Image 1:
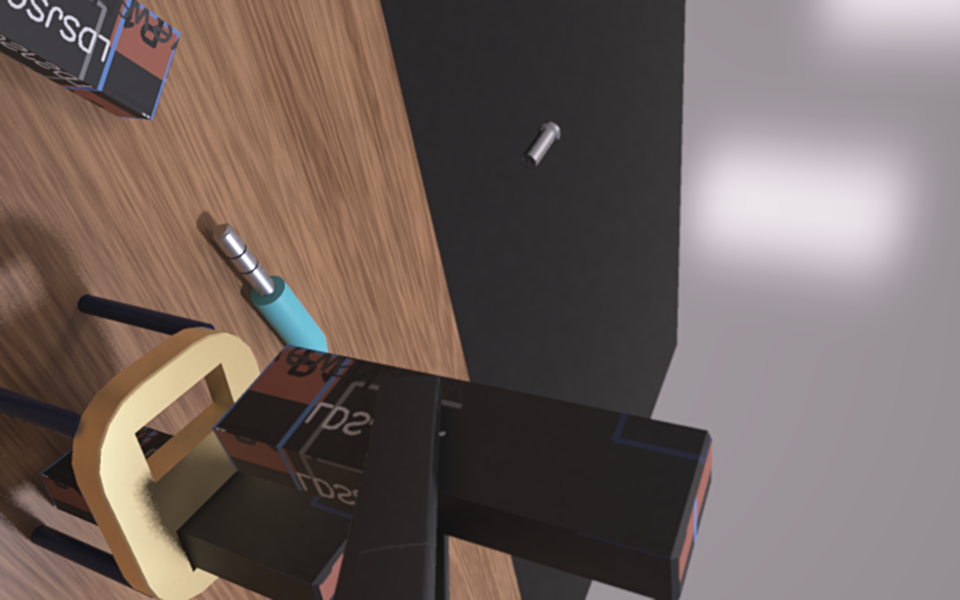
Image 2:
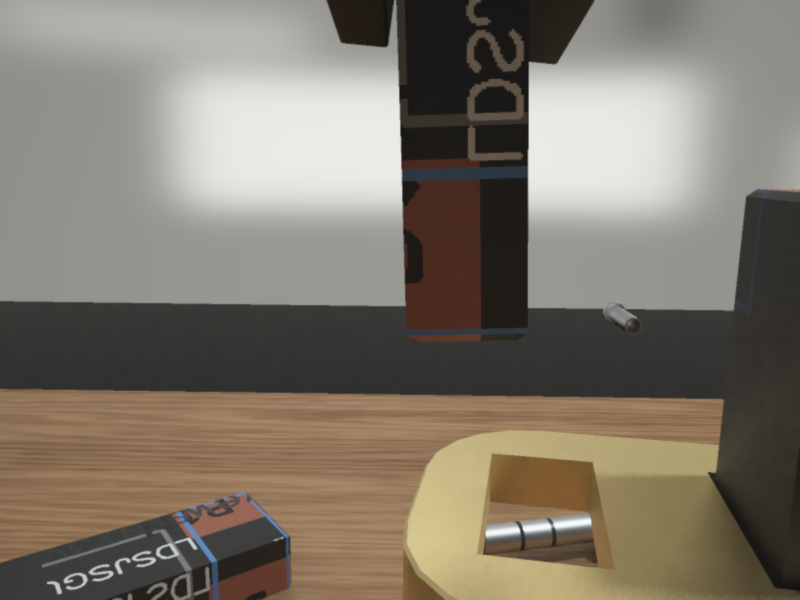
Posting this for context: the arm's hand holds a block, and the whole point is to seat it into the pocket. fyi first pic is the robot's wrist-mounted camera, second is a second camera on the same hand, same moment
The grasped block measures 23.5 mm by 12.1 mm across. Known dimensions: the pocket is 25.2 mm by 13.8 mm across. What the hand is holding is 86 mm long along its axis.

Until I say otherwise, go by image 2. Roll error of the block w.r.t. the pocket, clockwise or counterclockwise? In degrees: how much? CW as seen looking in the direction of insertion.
Counterclockwise, 8°
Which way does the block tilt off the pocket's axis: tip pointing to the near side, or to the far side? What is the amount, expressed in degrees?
0°
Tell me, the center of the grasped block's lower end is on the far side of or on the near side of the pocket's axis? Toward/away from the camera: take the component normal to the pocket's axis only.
Far side
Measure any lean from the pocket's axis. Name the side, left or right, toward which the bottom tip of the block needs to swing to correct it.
left
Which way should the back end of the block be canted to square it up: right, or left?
It should be canted right.
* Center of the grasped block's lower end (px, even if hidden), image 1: [258, 404]
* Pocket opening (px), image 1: [189, 420]
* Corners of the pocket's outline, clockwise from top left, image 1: [134, 433], [221, 362], [236, 409], [155, 483]
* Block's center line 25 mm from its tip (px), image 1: [362, 431]
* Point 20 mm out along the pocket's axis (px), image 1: [261, 443]
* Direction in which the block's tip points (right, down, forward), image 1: [-0.89, -0.13, 0.43]
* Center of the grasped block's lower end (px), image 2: [462, 318]
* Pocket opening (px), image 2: [542, 501]
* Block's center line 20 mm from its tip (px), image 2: [459, 143]
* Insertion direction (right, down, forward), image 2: [-0.01, 0.98, 0.19]
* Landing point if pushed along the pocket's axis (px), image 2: [457, 490]
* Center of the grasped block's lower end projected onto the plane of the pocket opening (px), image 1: [177, 381]
